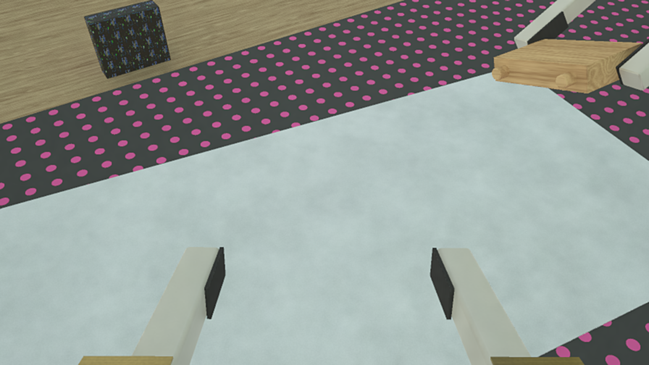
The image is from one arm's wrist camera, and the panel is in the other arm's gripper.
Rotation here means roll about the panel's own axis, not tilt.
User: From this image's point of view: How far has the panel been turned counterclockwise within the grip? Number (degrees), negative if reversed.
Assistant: 7.5
